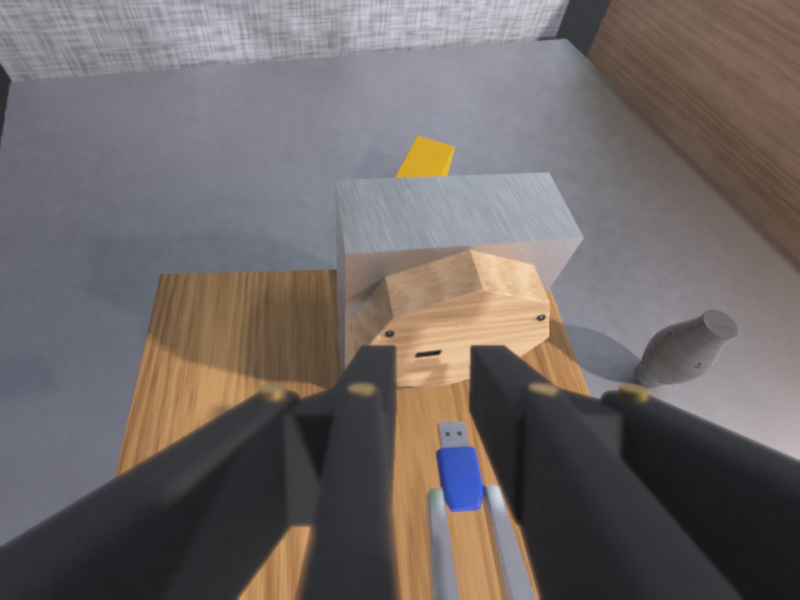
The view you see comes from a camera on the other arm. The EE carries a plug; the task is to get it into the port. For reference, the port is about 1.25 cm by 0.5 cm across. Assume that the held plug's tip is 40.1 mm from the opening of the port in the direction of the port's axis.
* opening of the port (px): [428, 353]
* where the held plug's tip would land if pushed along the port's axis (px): [431, 344]
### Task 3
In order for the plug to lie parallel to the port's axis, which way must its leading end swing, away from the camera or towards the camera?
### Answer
towards
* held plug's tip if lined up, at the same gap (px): [446, 430]
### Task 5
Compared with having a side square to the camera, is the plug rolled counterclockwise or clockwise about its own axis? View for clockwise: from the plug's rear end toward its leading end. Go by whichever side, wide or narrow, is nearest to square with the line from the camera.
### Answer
clockwise
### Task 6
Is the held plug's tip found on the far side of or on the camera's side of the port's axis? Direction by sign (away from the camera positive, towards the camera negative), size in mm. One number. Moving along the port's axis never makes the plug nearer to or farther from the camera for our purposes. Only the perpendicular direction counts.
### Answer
-9.8
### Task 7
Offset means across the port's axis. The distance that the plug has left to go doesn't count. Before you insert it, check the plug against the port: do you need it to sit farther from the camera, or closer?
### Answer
Farther
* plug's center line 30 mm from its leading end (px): [462, 493]
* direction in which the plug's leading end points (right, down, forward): [-0.10, -0.75, 0.65]
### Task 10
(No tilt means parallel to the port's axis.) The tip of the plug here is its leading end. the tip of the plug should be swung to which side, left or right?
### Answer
left
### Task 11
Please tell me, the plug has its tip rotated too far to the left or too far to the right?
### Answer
Too far to the right.
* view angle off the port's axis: 65 deg
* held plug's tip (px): [450, 423]
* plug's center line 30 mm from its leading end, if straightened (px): [468, 495]
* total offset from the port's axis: 10.2 mm
